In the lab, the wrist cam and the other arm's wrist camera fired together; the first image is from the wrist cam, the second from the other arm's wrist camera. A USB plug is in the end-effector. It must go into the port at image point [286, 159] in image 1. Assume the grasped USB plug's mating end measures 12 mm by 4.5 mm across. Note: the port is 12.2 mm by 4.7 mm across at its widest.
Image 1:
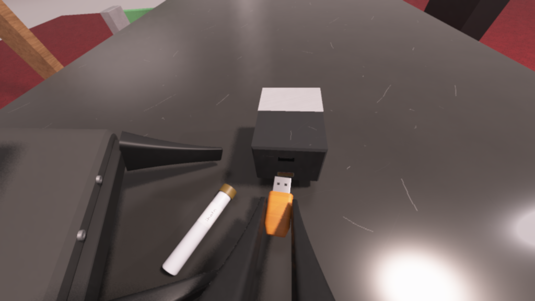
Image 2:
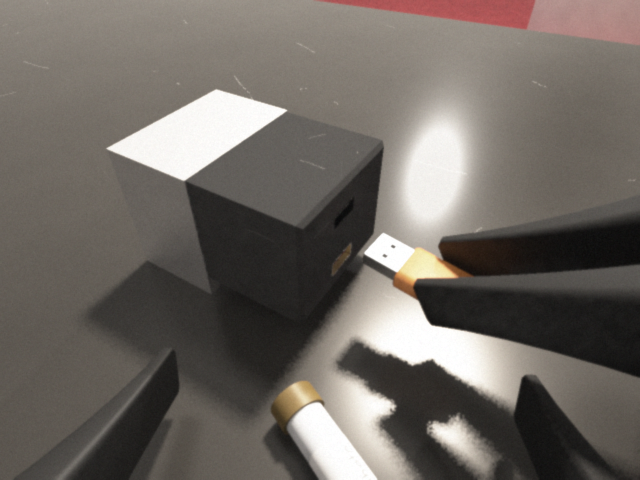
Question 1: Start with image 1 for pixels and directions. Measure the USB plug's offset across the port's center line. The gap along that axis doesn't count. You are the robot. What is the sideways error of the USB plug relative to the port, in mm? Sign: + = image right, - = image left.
-1.6 mm
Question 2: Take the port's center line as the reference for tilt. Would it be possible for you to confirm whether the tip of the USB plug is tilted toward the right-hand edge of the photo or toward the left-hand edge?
It is tilted toward the right-hand edge.
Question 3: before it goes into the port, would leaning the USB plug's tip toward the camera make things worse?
yes
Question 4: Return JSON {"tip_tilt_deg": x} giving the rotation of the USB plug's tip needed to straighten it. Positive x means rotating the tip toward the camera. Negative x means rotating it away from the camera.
{"tip_tilt_deg": -5.9}
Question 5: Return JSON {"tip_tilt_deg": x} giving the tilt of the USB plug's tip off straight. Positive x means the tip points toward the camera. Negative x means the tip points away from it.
{"tip_tilt_deg": 5.9}
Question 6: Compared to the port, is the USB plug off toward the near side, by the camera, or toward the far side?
Toward the far side, 8.3 mm.
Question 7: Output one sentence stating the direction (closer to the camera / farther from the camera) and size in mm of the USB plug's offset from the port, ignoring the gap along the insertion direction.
The USB plug is 8.3 mm farther from the camera.
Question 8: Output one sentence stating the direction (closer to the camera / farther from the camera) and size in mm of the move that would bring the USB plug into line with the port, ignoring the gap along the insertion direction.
Move it 8.3 mm closer to the camera.
